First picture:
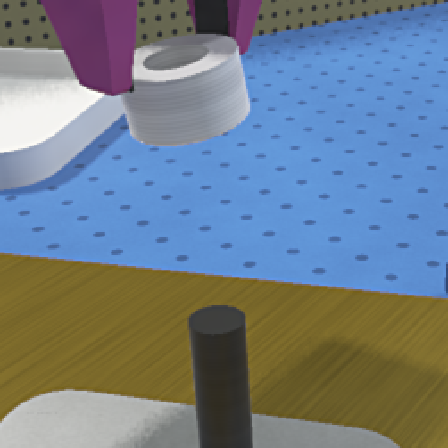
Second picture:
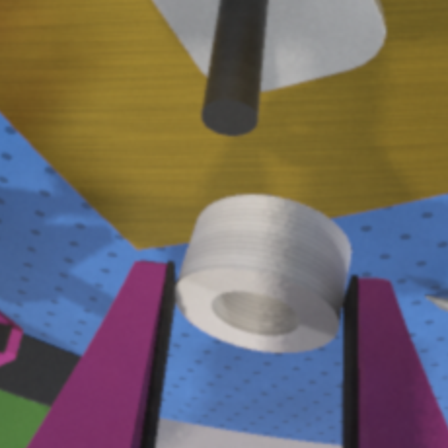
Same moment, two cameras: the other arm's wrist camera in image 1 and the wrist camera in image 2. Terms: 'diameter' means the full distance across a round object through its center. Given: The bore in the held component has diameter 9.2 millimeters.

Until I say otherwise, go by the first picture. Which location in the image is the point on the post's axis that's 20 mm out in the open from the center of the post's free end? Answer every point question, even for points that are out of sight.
[207, 189]
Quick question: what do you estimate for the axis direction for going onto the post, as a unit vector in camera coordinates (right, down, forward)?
[0.03, 0.90, 0.44]
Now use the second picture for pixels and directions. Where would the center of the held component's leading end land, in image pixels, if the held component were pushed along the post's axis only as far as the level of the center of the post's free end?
[283, 73]
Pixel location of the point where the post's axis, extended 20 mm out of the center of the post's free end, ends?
[214, 239]
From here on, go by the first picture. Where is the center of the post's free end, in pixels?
[216, 319]
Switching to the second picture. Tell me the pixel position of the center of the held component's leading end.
[273, 241]
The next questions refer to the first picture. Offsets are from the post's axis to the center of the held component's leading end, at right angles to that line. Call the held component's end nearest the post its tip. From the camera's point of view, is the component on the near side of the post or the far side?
The far side.
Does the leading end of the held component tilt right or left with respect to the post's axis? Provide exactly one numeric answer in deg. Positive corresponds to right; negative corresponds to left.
+8
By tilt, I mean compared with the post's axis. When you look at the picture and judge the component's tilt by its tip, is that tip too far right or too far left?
The tip is too far right.
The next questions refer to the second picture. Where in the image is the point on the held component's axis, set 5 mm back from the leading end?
[264, 279]
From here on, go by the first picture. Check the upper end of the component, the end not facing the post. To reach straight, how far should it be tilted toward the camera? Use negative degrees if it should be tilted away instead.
-3°
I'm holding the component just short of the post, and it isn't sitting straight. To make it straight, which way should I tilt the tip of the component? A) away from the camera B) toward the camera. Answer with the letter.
B
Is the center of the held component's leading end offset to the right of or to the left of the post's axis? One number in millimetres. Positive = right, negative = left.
-1.5
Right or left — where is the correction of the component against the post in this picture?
Right
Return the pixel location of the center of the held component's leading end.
[190, 119]
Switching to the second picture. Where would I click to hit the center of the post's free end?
[229, 118]
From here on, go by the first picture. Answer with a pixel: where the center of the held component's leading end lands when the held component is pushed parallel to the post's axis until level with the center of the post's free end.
[203, 279]
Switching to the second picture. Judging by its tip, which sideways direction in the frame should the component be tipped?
Left
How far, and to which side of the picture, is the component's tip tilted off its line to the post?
8° to the right
